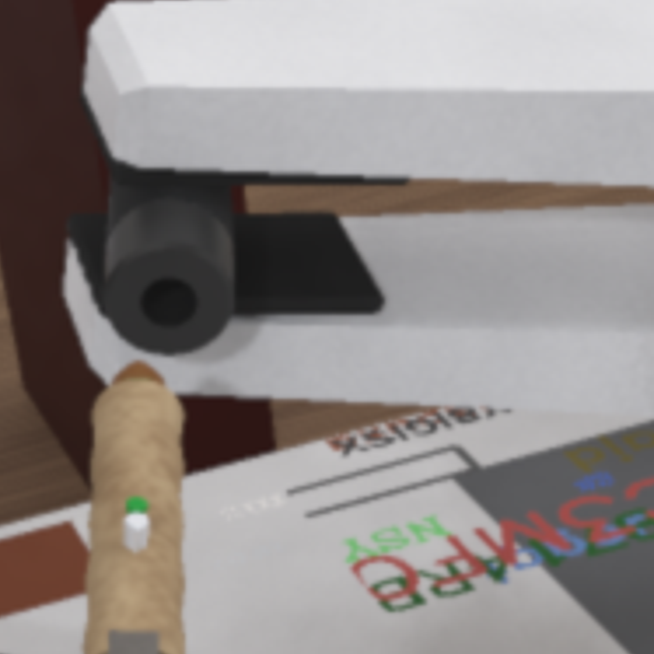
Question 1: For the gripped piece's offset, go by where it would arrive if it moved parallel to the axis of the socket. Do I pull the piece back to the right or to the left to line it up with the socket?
right
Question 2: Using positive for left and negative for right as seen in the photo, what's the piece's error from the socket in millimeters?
+2.2 mm
